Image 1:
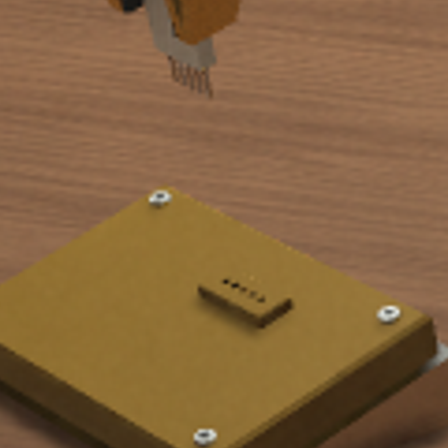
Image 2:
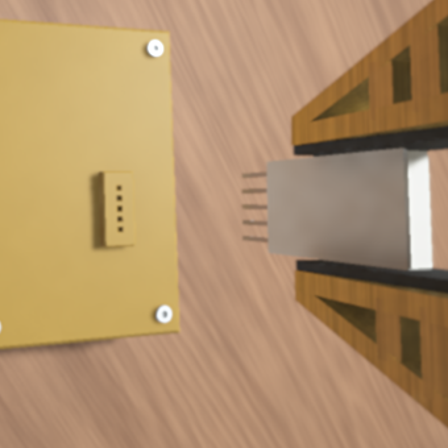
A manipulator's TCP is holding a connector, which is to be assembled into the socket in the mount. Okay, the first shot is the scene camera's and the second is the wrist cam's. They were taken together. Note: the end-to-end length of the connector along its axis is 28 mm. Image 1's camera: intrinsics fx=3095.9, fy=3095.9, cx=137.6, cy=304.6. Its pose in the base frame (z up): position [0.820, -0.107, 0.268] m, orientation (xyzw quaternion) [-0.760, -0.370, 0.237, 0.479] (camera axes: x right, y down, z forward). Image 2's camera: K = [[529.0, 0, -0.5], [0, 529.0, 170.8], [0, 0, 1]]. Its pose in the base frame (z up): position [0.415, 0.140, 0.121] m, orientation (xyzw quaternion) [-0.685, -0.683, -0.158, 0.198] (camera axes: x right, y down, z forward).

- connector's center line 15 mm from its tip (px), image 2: [320, 207]
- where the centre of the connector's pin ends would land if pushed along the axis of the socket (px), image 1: [238, 289]
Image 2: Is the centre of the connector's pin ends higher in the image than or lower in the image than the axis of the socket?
higher
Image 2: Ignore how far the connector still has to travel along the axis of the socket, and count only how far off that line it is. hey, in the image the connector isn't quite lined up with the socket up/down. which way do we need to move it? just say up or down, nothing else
down
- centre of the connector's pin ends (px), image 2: [244, 206]
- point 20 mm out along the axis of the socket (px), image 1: [223, 201]
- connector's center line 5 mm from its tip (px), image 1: [188, 65]
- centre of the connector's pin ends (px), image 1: [193, 89]
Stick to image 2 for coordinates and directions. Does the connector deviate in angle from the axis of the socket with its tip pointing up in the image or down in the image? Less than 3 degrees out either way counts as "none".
none
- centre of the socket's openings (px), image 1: [243, 290]
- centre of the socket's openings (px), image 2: [119, 208]
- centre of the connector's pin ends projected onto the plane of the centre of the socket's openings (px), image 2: [117, 205]
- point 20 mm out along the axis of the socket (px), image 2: [164, 209]
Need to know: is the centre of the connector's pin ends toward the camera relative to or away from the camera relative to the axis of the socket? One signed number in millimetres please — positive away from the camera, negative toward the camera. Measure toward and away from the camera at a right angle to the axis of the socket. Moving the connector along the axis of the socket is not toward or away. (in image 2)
-0.5
